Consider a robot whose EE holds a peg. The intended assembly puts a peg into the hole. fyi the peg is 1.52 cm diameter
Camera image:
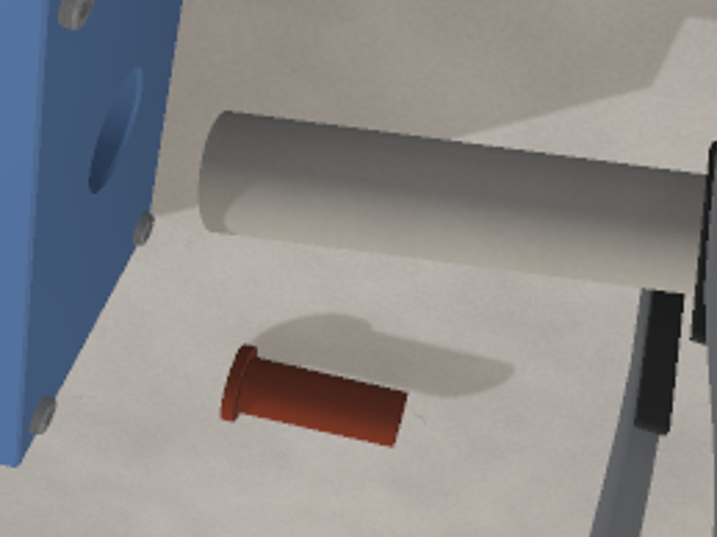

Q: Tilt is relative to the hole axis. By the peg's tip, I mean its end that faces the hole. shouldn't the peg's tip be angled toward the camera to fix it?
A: yes
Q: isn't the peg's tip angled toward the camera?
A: no
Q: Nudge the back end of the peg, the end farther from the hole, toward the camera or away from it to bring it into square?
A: Away from it
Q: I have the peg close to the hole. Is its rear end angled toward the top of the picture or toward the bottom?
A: Top
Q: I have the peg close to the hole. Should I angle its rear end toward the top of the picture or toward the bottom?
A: Bottom
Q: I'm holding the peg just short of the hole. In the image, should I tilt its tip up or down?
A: Up
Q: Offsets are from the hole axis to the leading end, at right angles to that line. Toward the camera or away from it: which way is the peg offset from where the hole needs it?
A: Toward
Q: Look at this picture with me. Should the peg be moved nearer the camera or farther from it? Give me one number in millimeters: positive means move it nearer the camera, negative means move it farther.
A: -5.1 mm
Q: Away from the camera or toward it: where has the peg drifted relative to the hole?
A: Toward it
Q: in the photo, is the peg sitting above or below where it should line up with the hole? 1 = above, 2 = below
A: 2
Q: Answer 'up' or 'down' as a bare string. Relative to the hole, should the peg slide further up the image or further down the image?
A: up
